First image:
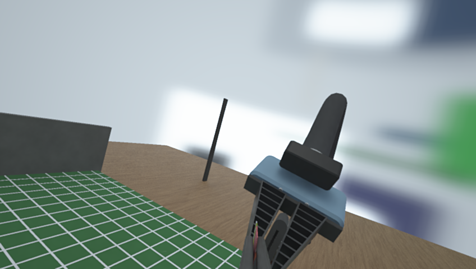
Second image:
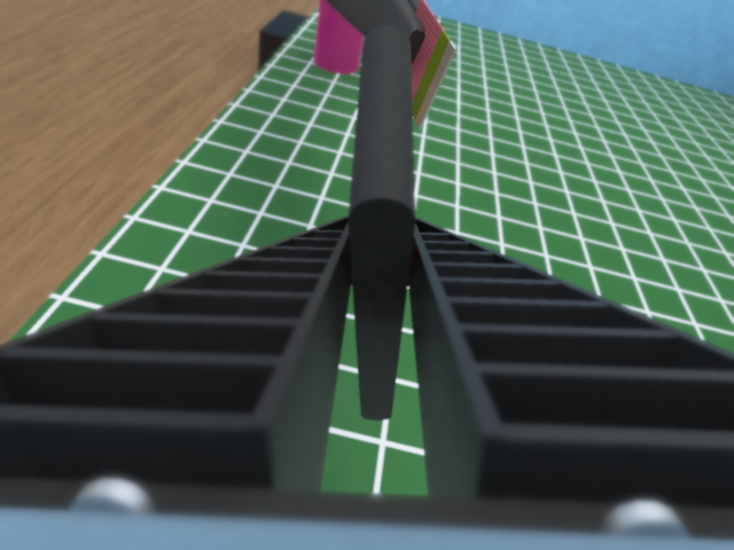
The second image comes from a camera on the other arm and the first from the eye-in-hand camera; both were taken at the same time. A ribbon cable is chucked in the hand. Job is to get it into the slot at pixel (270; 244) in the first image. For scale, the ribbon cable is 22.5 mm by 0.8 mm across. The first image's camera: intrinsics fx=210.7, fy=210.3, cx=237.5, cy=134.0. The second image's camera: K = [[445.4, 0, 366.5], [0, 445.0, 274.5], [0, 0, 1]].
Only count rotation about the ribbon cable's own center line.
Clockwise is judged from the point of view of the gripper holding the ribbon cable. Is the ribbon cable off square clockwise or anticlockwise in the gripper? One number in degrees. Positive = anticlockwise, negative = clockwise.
-9

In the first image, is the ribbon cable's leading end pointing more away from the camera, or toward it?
Away

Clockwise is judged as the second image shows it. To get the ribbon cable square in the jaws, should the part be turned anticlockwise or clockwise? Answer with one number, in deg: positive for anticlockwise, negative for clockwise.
-9

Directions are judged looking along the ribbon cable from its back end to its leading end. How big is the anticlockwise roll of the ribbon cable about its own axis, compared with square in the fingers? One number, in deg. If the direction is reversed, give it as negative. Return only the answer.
-9

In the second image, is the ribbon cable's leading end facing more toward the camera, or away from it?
Toward

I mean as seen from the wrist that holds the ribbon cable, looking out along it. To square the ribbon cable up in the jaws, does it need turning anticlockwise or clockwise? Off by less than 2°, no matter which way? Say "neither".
Anticlockwise
